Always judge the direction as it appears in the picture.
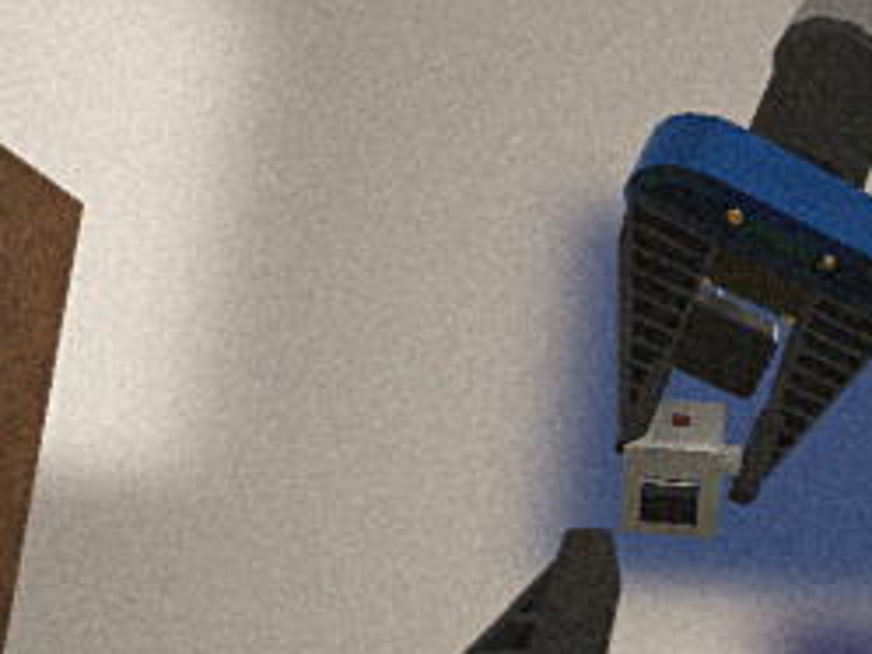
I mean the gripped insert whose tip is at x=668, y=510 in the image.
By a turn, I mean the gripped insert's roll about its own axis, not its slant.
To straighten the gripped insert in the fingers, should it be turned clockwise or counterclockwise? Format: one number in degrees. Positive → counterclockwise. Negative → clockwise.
-19.7

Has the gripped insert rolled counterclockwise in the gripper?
yes
